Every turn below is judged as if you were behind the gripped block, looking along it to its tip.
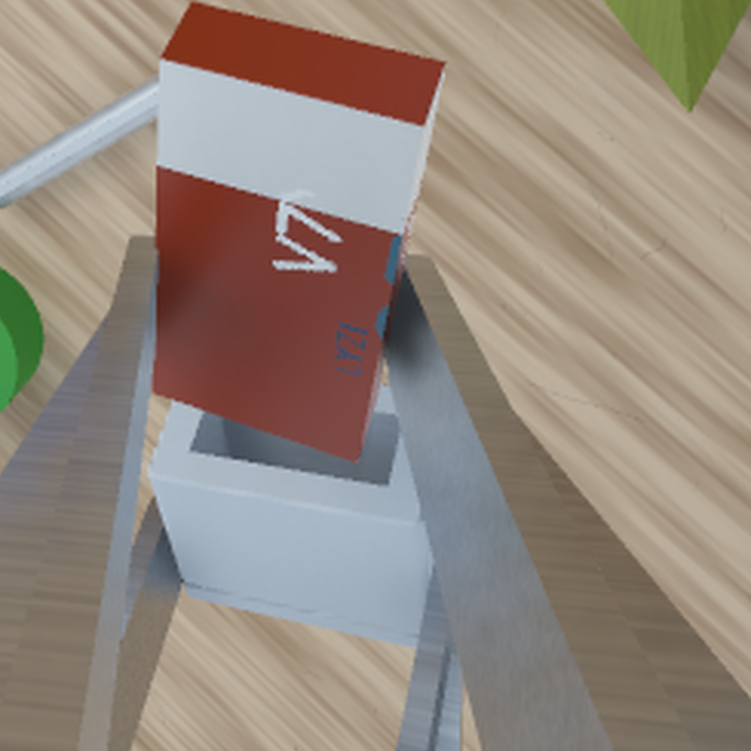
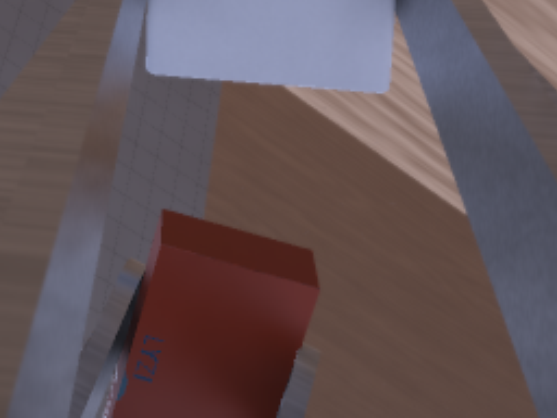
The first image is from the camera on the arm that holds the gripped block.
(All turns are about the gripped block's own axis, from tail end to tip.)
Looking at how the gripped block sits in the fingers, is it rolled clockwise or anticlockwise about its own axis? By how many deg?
Clockwise, 16 deg

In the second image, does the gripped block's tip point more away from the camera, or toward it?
Toward

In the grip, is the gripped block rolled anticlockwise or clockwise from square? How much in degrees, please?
Clockwise, 16 deg
